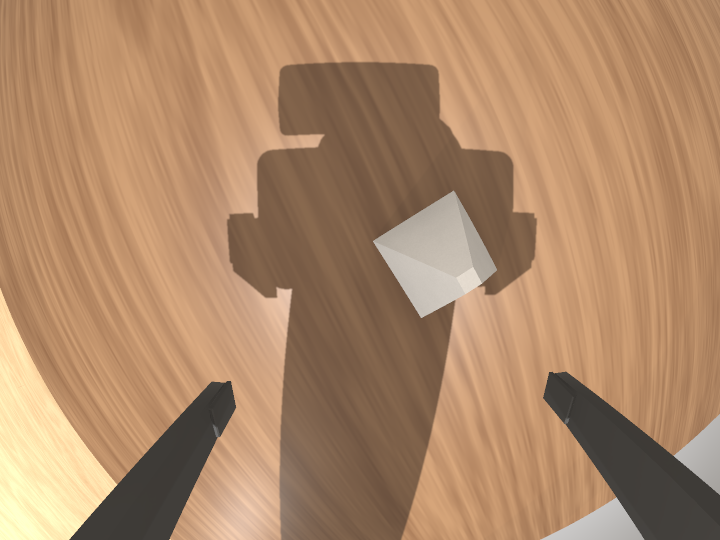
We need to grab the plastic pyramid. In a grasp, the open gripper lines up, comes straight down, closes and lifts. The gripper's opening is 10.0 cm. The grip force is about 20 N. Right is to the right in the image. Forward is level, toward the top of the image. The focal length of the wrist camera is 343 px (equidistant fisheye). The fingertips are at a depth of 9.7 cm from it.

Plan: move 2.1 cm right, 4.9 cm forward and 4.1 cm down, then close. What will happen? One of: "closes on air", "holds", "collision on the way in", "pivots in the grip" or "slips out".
closes on air

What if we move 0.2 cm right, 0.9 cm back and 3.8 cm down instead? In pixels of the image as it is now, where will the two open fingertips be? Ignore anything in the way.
(272, 365) and (506, 359)

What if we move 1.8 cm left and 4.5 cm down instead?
(230, 336) and (460, 335)

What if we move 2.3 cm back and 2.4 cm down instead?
(262, 410) and (507, 403)

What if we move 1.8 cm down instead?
(249, 368) and (524, 361)

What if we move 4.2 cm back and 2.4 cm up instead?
(237, 533) and (541, 519)

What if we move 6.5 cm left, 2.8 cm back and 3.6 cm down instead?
(146, 389) and (349, 404)

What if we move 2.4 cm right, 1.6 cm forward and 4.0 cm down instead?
(320, 307) and (554, 301)
